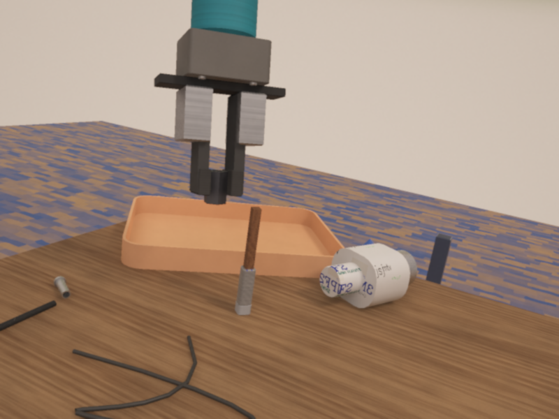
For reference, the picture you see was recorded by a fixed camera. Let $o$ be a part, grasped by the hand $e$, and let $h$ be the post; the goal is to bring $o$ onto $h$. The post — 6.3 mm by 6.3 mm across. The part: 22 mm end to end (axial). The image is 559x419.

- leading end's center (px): (214, 203)
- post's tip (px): (256, 208)
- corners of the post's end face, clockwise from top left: (250, 206), (259, 206), (262, 209), (253, 209)
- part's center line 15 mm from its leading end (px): (216, 181)
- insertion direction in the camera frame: [-0.14, 0.95, 0.28]
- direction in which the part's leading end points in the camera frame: [-0.08, 0.98, 0.16]
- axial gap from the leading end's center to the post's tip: 2.3 mm
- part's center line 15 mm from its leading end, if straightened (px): (217, 182)
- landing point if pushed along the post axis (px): (214, 206)
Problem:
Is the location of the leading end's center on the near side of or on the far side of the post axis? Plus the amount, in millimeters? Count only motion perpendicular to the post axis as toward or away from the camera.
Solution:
Hard to tell from this view: somewhere between 15.0 mm to the near side and 4.0 mm to the near side. A closer look or another angle would help.
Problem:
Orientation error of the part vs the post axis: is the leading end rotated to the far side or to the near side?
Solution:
near side
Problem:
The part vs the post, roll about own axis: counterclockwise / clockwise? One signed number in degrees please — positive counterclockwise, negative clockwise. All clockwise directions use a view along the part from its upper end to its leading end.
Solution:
-1.1
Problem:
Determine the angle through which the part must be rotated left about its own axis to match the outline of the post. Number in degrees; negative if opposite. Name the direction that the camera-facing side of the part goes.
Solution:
-1.1
